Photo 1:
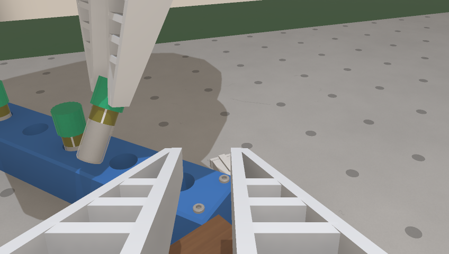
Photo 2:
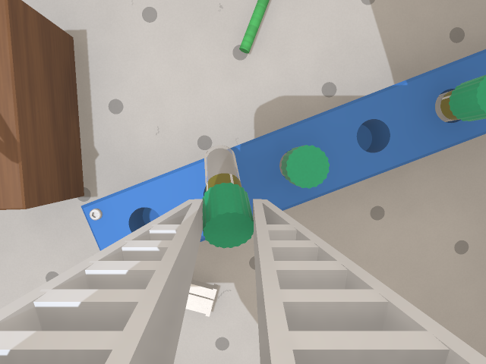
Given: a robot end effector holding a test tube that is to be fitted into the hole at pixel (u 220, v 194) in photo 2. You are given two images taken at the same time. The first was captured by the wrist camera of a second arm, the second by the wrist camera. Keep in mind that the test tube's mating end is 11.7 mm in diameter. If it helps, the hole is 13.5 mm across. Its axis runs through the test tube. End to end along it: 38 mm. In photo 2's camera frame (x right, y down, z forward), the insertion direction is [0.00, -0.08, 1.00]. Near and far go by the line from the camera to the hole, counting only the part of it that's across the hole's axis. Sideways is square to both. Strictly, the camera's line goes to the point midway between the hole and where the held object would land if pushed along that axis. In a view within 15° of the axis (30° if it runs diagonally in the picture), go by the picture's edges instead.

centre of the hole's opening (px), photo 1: (123, 161)
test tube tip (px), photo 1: (88, 160)
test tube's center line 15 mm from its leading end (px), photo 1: (99, 128)
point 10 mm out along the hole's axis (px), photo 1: (120, 143)
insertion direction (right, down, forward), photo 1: [0.02, 0.86, 0.50]
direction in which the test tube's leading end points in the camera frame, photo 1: [-0.32, 0.95, 0.03]
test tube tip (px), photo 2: (219, 157)
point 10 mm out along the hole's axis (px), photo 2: (217, 197)
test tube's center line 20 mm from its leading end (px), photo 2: (224, 190)
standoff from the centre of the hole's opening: 8 mm
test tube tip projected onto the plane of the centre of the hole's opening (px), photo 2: (221, 157)
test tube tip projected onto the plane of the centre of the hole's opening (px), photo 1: (92, 173)
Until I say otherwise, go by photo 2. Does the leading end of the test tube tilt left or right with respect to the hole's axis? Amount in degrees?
8 degrees left
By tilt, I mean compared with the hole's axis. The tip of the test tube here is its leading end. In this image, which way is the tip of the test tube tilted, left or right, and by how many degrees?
Left, 8 degrees
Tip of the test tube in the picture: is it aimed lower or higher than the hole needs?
higher
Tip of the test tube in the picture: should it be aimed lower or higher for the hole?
lower
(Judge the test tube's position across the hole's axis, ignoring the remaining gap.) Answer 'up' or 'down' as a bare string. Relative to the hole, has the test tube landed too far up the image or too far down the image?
up
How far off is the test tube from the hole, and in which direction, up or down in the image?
15 mm up
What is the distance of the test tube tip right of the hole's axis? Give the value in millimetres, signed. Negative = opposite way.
1
